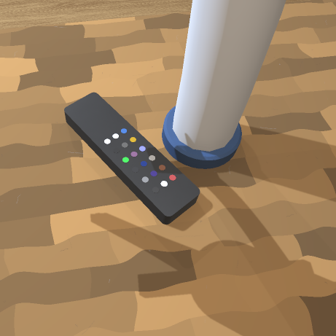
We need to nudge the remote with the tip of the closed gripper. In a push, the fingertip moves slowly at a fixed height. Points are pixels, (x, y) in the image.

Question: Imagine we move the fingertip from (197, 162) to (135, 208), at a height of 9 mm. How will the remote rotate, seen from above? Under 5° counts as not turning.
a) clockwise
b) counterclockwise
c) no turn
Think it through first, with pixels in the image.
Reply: In the image, it goes mostly left.
The center of mass is at (126, 152).
The push's line passes below the center of mass.
Pushing left, below the center of mass, turns it clockwise.
Answer: a
